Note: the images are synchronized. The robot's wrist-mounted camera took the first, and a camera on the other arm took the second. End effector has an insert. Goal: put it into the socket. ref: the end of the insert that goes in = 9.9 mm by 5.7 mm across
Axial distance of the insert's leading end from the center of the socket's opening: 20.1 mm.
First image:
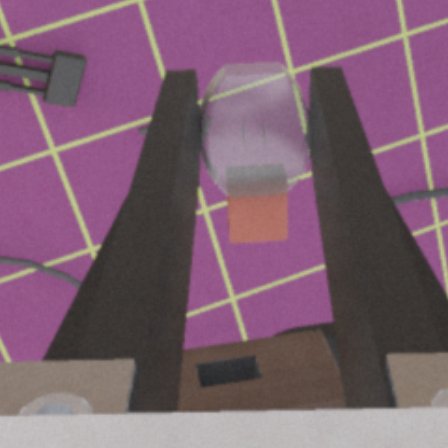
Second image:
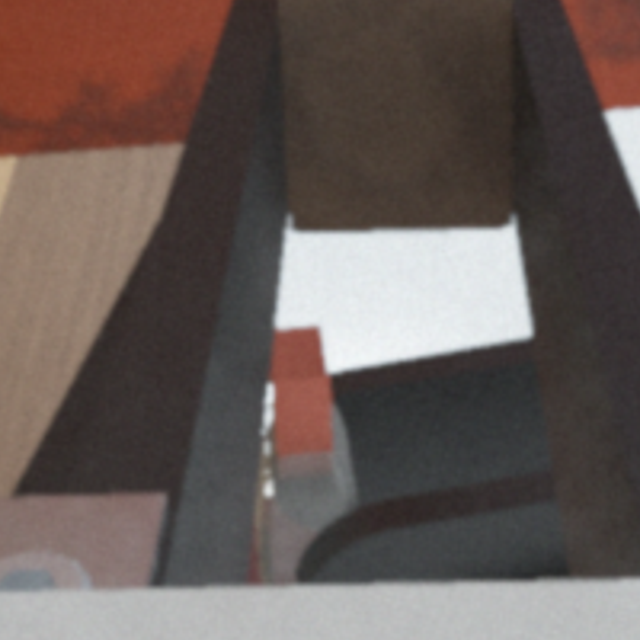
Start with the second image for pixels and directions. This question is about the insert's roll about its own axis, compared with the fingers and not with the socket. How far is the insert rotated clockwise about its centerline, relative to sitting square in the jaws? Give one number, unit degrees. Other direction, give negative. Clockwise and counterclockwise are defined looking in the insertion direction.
-4
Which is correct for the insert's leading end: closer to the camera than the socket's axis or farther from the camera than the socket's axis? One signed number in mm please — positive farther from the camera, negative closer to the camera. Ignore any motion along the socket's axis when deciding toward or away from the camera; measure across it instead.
-7
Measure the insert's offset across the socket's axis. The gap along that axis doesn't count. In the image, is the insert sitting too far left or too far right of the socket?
Left
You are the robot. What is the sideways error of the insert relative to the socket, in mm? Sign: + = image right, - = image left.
-10 mm
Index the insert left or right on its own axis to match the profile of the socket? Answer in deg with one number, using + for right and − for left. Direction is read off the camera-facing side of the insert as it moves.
-7
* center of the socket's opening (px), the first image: [228, 370]
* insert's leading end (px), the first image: [257, 233]
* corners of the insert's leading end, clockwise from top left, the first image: [229, 227], [282, 224], [286, 240], [231, 243]
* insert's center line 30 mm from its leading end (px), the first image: [253, 70]
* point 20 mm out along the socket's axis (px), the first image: [224, 268]
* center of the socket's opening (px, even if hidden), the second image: [382, 143]
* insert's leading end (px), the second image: [298, 352]
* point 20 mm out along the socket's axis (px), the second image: [386, 308]
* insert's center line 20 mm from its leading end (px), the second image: [305, 509]
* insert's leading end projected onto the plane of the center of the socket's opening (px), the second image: [289, 180]
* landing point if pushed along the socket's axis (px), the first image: [259, 332]
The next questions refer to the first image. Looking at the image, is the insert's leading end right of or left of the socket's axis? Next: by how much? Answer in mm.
right, 6 mm
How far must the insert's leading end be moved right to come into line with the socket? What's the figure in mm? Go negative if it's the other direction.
-6
